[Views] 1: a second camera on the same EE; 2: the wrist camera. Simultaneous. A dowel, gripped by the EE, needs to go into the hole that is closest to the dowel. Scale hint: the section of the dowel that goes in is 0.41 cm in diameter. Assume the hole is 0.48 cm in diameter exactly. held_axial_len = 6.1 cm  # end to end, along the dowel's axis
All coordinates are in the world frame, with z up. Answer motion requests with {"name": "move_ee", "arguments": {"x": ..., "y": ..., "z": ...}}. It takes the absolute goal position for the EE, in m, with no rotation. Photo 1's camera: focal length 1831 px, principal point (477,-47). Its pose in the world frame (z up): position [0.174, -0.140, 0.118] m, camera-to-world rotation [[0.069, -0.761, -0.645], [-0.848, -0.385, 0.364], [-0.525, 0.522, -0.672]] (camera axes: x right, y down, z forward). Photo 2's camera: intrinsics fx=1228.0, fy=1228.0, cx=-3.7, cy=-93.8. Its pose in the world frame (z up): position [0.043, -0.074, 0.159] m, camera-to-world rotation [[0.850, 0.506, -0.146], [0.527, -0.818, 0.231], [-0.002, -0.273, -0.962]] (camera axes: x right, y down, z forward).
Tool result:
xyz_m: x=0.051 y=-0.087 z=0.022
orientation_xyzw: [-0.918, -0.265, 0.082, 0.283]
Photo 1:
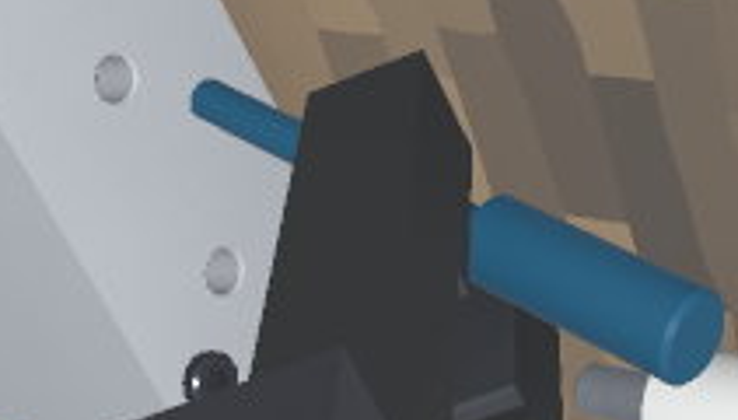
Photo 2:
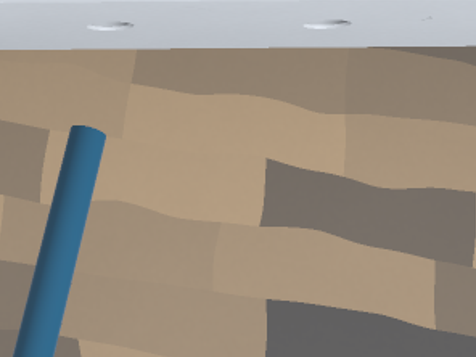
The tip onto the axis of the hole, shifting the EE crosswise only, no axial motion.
{"name": "move_ee", "arguments": {"x": 0.053, "y": -0.085, "z": 0.022}}
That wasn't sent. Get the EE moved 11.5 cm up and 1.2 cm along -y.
{"name": "move_ee", "arguments": {"x": 0.051, "y": -0.099, "z": 0.137}}
